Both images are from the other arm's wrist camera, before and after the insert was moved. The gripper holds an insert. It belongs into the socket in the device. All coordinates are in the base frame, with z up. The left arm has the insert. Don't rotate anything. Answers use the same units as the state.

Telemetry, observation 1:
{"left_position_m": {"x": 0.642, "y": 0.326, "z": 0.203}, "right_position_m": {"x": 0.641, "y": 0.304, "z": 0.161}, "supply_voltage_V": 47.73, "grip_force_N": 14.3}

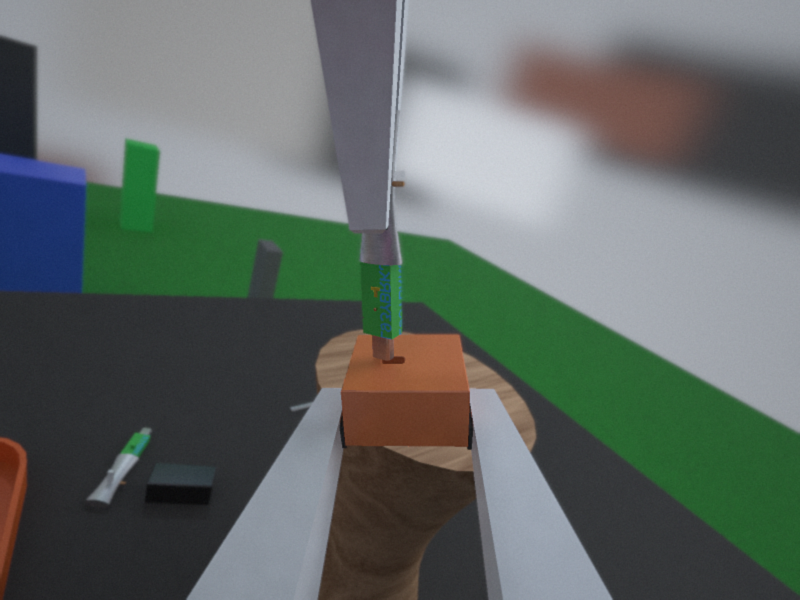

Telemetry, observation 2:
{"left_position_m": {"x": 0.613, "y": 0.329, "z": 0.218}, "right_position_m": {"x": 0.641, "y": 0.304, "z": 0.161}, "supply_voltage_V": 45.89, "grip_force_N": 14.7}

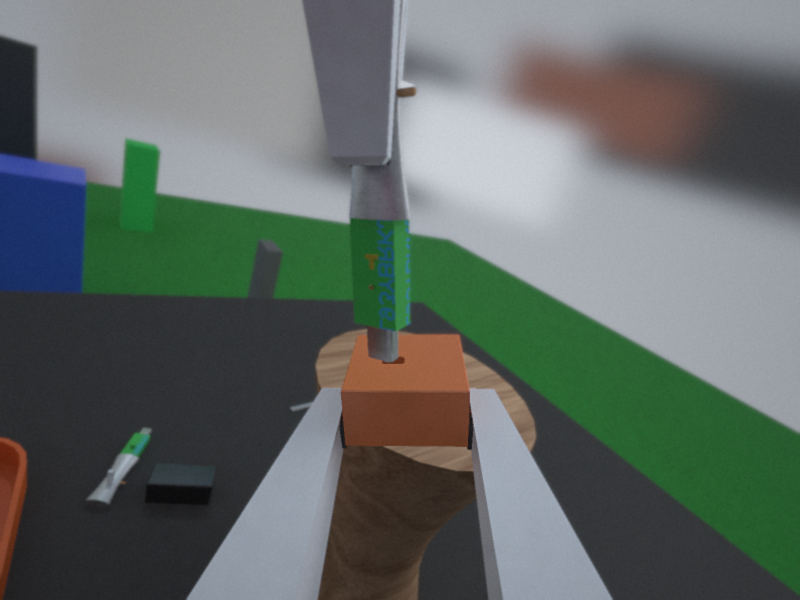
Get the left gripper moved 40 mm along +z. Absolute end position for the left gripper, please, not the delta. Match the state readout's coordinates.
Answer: {"x": 0.613, "y": 0.329, "z": 0.258}
